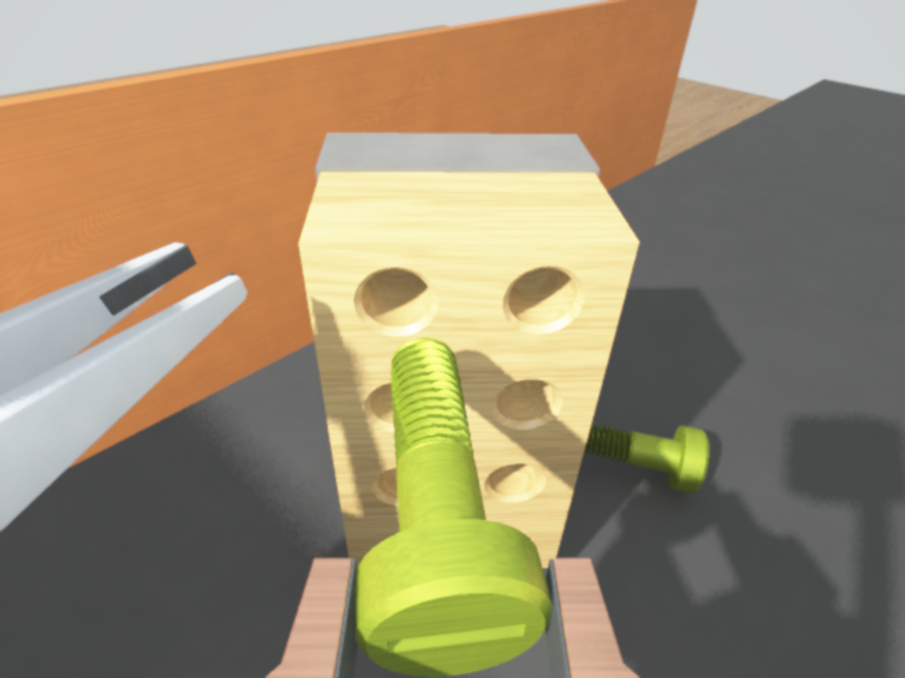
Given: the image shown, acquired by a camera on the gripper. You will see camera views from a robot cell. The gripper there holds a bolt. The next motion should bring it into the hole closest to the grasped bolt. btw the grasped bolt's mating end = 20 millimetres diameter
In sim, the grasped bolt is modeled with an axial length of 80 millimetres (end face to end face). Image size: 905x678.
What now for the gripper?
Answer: Swing the bolt's tail end 3.5° to the left, pivoting on its leading end. Shift the bolt 8 mm to the left and 12 mm toward the viewer. Then slide it straight in.
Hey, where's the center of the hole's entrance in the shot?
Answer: (396, 303)
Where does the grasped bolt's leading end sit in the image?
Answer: (423, 361)
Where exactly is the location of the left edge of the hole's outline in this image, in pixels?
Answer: (360, 303)
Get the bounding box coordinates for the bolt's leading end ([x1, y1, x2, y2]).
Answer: [392, 337, 453, 383]
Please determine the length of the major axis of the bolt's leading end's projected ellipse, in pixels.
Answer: 61
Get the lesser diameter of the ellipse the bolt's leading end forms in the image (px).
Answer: 45
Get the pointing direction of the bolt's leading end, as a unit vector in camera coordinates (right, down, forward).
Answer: [-0.12, -0.62, 0.77]
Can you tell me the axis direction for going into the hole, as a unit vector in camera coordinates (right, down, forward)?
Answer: [-0.06, -0.62, 0.78]
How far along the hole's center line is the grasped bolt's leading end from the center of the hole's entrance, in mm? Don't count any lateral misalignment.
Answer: 13 mm
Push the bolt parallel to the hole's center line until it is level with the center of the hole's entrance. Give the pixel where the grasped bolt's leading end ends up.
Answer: (422, 333)
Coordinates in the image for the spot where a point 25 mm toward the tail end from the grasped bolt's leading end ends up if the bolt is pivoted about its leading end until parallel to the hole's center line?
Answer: (425, 423)
